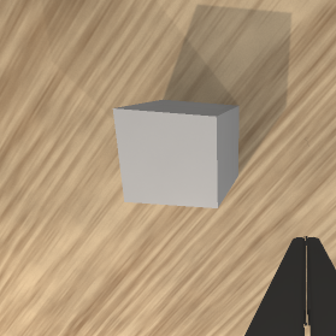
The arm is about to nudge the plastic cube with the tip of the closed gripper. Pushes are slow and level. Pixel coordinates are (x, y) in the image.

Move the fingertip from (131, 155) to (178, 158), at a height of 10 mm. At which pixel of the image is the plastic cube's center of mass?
(187, 148)

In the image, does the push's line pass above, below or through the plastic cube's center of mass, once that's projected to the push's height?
Below it

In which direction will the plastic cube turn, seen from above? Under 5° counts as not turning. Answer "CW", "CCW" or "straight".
CCW
